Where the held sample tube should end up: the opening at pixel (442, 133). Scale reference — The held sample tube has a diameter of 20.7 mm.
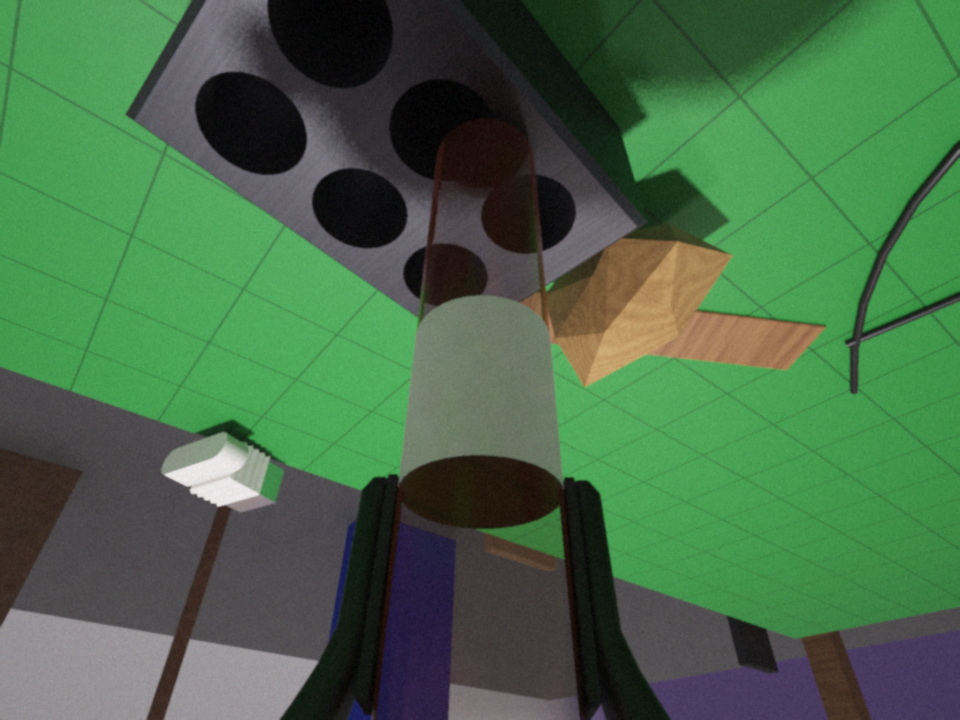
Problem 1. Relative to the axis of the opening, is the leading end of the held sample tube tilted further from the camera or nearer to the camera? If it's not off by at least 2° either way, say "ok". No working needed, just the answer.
ok
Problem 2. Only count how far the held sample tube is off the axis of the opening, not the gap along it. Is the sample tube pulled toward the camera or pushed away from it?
pushed
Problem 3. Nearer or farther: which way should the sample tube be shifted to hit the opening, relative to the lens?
Nearer
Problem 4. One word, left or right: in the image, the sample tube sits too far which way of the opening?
right
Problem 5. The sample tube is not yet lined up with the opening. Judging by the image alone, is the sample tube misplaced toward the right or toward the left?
Toward the right
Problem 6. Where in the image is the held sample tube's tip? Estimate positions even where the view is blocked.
[485, 163]
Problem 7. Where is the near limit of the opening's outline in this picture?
[444, 79]
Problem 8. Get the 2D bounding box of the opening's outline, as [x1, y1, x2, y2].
[389, 79, 496, 181]
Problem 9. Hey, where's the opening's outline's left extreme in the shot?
[389, 129]
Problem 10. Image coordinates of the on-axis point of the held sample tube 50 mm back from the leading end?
[482, 341]
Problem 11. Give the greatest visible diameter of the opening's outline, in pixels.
108 px
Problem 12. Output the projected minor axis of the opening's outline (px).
100 px
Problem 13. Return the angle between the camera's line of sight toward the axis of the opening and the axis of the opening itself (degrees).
28°
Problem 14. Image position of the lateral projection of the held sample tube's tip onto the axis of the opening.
[442, 138]
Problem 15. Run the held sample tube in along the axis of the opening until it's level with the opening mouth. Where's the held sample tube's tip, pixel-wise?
[485, 158]
